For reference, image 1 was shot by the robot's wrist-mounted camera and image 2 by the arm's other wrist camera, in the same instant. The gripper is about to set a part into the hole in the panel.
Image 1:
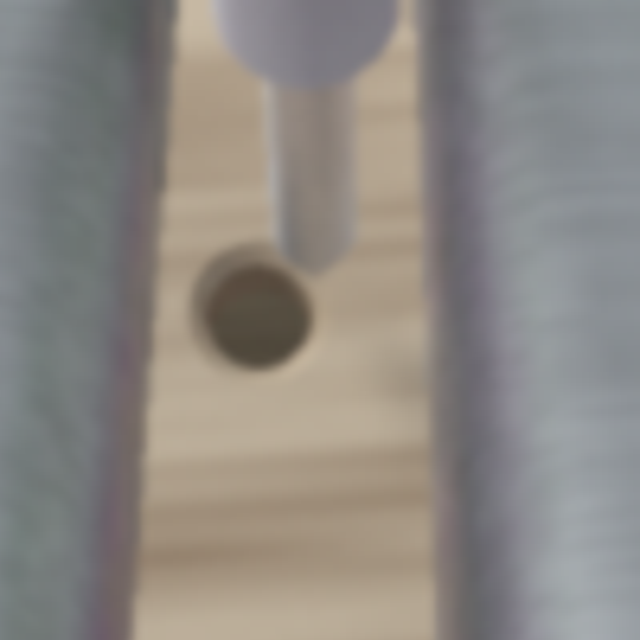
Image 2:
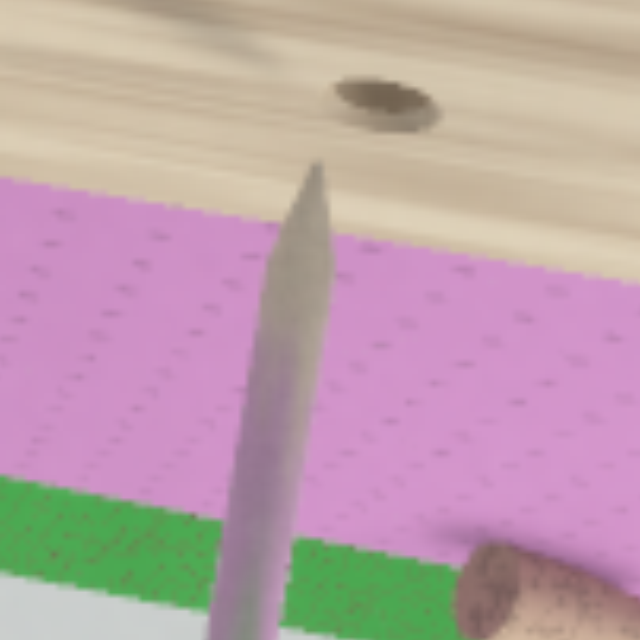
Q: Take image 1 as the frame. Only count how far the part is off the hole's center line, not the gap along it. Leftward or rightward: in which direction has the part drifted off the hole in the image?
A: Rightward
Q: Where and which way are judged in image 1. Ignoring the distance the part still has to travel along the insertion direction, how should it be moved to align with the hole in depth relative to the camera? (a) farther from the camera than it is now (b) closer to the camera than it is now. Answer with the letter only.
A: b
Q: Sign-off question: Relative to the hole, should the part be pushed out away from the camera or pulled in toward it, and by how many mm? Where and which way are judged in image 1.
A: In toward the camera, 0.6 mm
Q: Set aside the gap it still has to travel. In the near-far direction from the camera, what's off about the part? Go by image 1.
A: It's too far from the camera.
